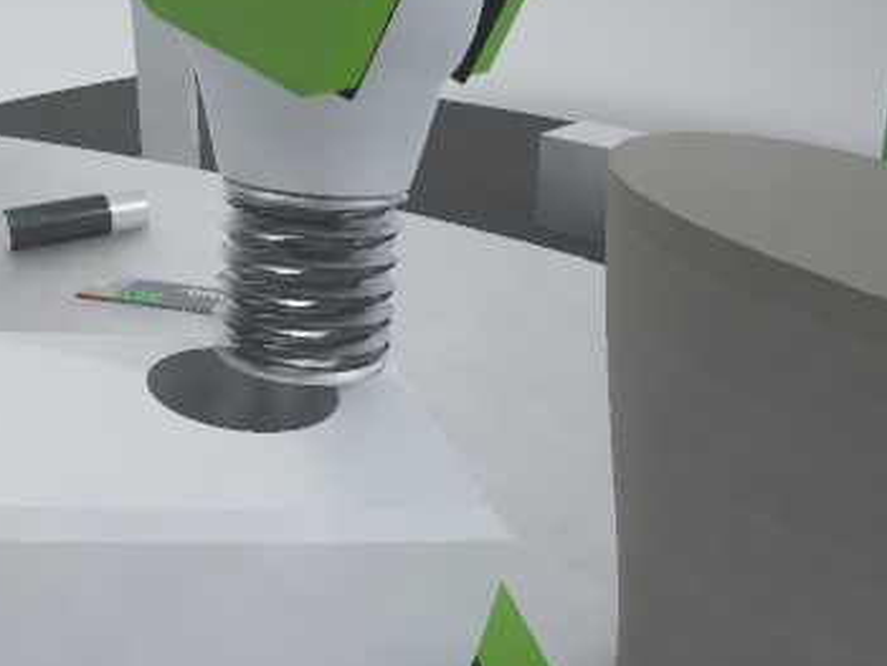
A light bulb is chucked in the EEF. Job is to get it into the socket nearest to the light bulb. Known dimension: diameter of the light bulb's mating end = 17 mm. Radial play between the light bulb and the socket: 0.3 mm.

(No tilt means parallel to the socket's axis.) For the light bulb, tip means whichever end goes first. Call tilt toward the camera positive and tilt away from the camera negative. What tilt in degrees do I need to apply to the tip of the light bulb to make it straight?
-1.6°

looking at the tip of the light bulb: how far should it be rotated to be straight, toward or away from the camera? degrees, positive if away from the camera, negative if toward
+1.6°

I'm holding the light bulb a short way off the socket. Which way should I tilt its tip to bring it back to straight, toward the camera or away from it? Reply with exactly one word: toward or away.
away

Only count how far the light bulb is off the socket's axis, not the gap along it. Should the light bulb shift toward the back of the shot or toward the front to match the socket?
Toward the front

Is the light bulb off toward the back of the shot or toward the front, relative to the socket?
Toward the back

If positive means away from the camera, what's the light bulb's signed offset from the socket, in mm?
+5.0 mm

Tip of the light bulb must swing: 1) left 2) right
1

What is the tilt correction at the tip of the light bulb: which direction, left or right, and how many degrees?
Left, 2.6°

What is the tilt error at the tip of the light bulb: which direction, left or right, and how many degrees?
Right, 2.6°

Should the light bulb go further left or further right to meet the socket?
left
